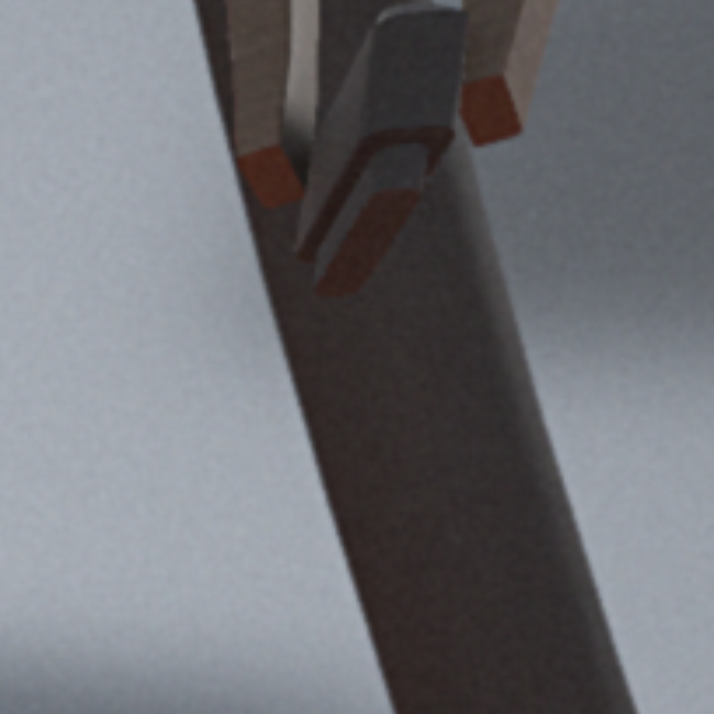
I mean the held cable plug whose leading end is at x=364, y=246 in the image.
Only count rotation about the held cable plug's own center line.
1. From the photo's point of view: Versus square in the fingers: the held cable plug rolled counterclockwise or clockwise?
clockwise
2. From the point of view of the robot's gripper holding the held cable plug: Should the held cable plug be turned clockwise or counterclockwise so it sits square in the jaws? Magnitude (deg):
clockwise, 28°
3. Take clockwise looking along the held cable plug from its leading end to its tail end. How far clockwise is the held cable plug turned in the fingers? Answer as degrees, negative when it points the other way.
28
